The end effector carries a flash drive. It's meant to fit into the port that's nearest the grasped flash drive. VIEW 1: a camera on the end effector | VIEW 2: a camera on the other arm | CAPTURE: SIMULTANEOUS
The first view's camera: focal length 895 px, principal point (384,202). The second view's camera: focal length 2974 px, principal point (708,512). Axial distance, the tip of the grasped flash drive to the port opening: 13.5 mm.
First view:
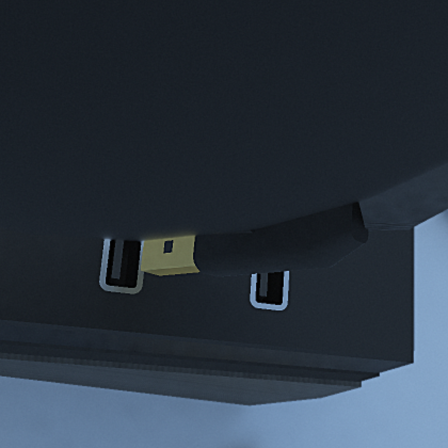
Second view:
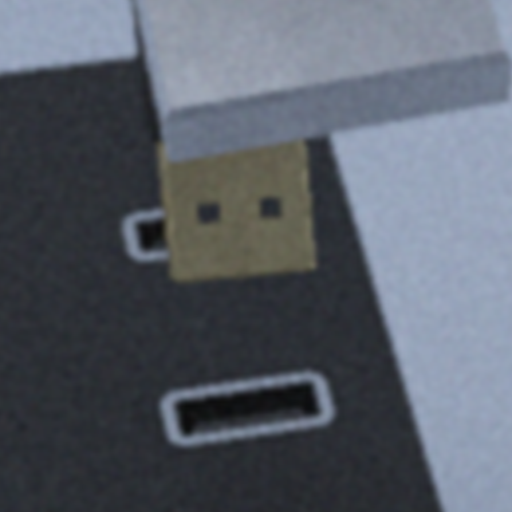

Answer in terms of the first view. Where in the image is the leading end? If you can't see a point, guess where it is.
(154,236)

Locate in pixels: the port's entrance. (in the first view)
(124,250)

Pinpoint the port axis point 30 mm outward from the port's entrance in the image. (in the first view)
(165,199)

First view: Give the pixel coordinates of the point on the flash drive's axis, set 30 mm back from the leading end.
(306,217)

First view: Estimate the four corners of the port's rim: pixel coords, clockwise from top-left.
(113,213), (144,217), (136,288), (104,285)

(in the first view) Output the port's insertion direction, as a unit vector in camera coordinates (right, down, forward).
[-0.44, 0.29, 0.85]

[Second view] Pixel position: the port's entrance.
(247,408)

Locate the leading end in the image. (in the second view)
(242,274)

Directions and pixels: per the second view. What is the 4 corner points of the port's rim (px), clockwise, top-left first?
(171,400), (313,379), (323,417), (180,438)

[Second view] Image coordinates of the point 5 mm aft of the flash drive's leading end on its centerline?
(237,216)

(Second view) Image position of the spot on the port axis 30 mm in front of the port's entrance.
(223,135)

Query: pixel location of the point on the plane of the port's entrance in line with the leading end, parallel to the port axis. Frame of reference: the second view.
(252,392)

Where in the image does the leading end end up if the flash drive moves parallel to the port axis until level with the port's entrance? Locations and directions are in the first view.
(136,256)

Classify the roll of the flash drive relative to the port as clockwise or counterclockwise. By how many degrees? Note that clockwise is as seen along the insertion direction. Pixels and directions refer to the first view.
Counterclockwise, 1°

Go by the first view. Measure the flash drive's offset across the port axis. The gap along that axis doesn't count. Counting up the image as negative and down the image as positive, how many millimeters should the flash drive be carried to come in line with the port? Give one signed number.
-0.8 mm

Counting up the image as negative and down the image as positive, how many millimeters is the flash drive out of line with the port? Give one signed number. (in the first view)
+0.8 mm

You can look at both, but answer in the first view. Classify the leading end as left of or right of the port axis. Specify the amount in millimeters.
Right, 2.1 mm

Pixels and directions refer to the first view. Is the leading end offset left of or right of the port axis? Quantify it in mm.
Right, 2.1 mm

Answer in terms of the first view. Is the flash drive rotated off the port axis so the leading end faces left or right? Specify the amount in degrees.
Left, 33°

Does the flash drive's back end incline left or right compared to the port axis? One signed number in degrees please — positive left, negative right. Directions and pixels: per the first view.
-33

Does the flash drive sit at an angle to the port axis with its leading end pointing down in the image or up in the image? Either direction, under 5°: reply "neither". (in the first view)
neither

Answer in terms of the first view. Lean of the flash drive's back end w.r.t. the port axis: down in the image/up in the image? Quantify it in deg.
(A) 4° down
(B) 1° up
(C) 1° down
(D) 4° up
A
